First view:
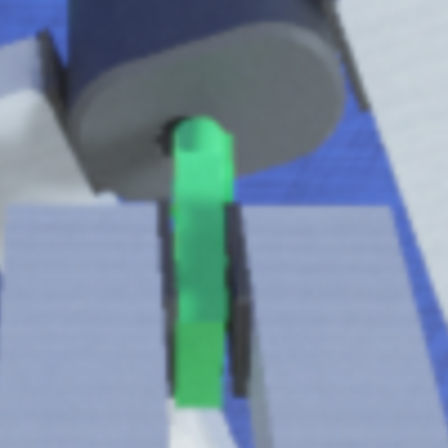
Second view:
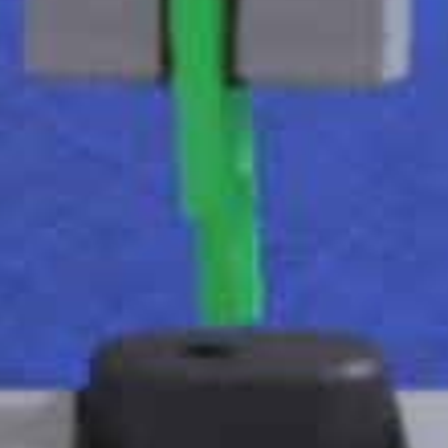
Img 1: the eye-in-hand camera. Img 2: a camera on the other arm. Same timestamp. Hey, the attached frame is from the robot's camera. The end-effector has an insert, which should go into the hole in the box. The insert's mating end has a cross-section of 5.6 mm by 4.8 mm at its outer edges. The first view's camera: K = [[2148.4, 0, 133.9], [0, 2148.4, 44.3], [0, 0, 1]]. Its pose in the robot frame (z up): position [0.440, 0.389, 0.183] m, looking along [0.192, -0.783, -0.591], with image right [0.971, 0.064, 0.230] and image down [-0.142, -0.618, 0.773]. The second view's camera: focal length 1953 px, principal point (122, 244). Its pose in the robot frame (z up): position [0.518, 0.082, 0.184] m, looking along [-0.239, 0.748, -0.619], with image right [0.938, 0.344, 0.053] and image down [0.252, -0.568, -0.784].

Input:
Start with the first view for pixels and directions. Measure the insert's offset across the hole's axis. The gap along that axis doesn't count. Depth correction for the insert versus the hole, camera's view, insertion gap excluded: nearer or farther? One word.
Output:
farther
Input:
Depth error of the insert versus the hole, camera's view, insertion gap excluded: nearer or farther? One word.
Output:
nearer
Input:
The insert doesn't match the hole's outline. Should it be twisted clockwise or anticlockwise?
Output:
anticlockwise
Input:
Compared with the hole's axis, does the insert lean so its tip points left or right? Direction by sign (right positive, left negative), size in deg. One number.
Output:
+3.5
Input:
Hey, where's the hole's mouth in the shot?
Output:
(182, 139)
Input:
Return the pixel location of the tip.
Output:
(198, 138)
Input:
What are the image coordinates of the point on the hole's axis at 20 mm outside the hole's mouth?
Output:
(194, 248)
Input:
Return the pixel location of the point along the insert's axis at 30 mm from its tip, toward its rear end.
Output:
(199, 314)
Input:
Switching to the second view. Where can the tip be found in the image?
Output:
(225, 320)
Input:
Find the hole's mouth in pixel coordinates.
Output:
(205, 350)
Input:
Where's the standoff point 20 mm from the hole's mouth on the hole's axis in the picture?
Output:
(207, 136)
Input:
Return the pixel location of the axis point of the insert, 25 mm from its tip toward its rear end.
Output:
(211, 52)
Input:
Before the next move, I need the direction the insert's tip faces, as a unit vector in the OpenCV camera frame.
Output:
[0.06, 0.98, 0.18]
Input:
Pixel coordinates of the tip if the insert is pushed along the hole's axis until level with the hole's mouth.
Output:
(224, 347)
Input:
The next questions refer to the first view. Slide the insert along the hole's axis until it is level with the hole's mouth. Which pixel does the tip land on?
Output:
(196, 125)
